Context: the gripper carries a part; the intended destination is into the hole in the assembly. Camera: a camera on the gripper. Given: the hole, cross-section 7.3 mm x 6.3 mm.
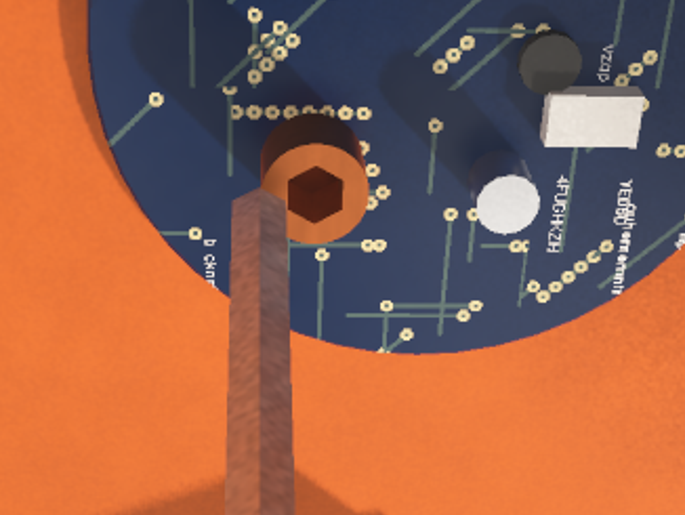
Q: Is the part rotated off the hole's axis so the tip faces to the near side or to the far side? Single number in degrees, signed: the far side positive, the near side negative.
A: -7.6

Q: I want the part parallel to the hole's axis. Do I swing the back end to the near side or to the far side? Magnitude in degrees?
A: 7.6° to the near side

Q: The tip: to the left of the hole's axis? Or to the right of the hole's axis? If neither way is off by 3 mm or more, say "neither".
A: left
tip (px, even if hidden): (259, 212)
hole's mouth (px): (315, 195)
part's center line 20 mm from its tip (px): (259, 321)
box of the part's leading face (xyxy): [235, 190, 282, 233]
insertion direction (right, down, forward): [-0.04, -0.56, 0.83]
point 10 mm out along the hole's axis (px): (319, 234)
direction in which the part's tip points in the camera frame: [-0.02, -0.67, 0.75]

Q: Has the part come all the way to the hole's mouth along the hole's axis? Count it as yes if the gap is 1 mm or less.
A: no
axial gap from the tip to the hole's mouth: 3.9 mm
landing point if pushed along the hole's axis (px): (258, 197)
